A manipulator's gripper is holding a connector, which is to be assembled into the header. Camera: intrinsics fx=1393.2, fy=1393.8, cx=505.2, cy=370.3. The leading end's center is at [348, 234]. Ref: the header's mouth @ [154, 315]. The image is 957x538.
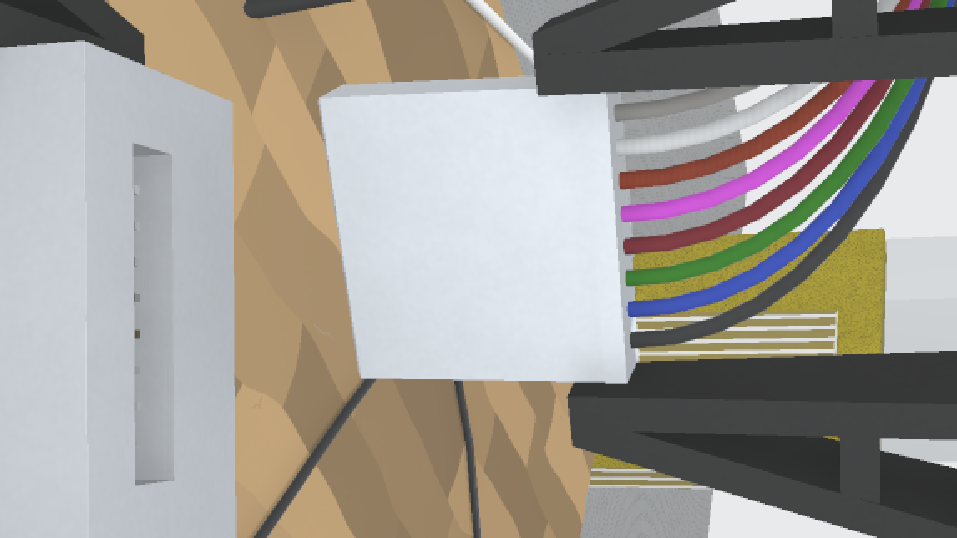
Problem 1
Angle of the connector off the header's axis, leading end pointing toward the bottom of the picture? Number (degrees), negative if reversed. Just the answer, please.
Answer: -1.3
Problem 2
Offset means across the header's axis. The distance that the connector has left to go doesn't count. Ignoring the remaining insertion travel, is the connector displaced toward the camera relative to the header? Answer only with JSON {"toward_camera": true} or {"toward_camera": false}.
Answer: {"toward_camera": false}
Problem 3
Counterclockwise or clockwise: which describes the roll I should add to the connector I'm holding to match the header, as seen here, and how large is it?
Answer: Clockwise, 23.2°.
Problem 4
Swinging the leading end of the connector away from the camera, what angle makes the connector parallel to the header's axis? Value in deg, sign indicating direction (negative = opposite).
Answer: -0.6
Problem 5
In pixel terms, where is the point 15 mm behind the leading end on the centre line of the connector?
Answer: [501, 232]
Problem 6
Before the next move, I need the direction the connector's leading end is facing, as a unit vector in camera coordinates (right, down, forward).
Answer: [-0.96, -0.01, 0.28]
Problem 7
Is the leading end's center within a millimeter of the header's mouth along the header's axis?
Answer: No
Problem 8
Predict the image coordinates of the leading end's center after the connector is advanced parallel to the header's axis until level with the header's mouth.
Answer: [252, 238]
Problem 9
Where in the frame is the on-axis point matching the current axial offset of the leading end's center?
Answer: [263, 313]
